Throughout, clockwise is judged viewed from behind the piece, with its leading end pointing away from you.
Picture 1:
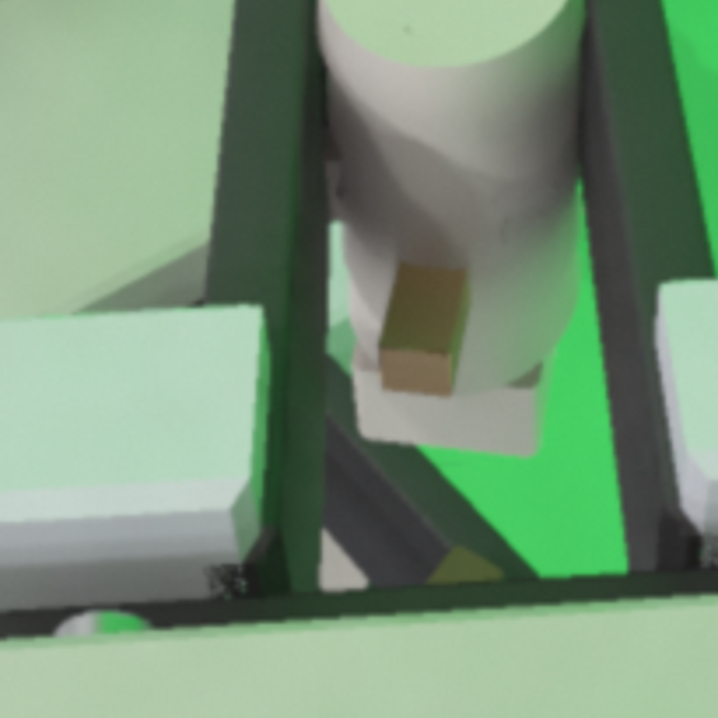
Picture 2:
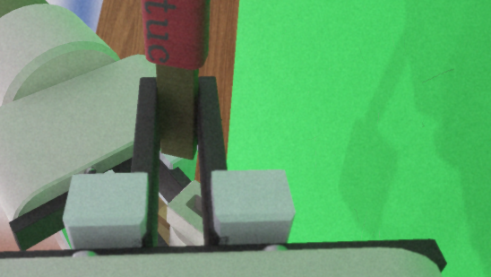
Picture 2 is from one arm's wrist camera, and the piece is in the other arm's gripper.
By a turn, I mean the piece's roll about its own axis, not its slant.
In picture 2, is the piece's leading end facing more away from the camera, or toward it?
toward

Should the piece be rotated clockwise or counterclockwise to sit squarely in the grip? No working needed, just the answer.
counterclockwise

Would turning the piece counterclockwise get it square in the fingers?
yes
